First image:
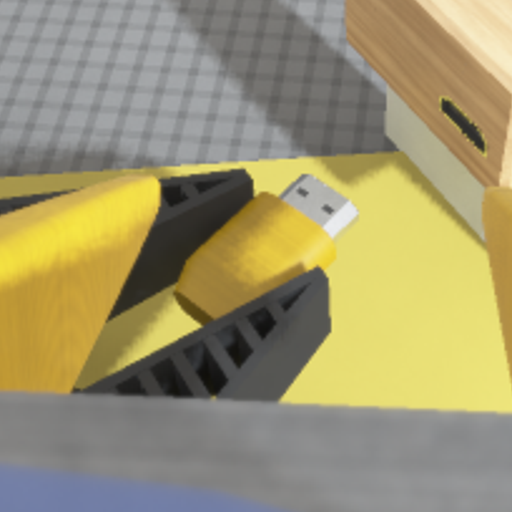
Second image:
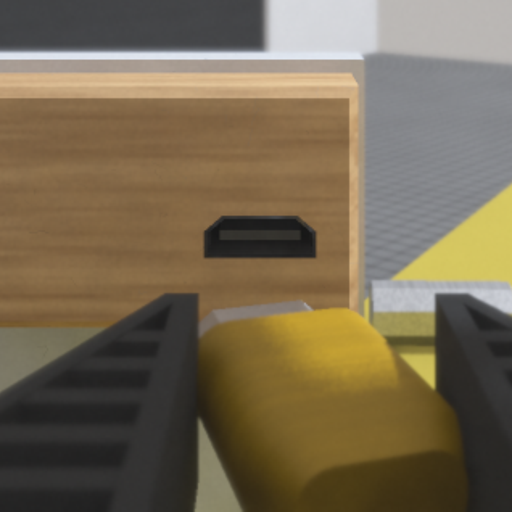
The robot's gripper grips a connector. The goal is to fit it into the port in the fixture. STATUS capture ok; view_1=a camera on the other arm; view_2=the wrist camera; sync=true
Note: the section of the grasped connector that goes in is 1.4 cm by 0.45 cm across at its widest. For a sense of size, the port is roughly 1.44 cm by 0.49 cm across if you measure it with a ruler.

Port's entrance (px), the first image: (463, 123)
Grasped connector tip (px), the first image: (330, 193)
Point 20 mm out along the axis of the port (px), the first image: (379, 167)
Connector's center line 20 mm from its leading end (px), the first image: (258, 263)
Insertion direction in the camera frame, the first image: [0.84, -0.44, 0.32]
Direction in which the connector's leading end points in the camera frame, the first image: [0.65, -0.61, 0.45]
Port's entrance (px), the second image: (260, 236)
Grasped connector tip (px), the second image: (256, 325)
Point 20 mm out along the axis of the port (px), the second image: (257, 288)
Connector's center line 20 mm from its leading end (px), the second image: (318, 413)
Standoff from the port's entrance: 31.1 mm
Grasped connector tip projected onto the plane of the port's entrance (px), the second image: (260, 236)
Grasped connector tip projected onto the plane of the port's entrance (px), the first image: (463, 123)
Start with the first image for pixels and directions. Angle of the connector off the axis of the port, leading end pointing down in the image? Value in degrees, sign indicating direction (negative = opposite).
-14.4
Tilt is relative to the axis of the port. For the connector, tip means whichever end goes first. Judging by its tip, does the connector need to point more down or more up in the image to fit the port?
down
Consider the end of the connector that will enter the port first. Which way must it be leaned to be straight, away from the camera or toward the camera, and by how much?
Toward the camera, 8.7°
